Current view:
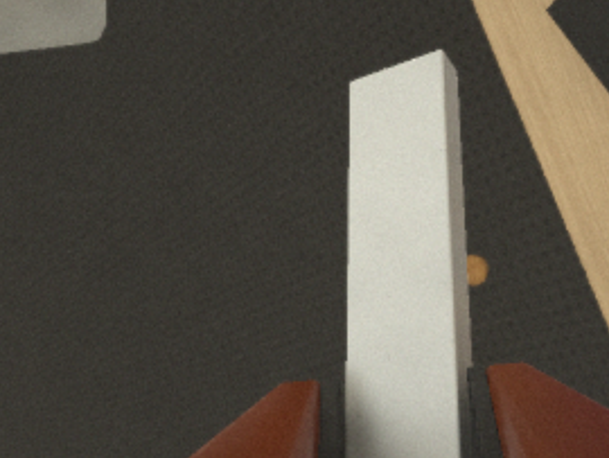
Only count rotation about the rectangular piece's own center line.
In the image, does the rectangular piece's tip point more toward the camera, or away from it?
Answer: Away
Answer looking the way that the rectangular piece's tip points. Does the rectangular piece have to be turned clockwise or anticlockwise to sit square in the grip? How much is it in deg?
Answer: 25° clockwise
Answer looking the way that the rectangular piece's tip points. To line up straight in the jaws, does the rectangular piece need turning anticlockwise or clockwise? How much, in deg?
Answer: 25° clockwise
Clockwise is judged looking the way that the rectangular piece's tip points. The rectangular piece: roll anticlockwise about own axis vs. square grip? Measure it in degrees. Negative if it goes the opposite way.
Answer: 25
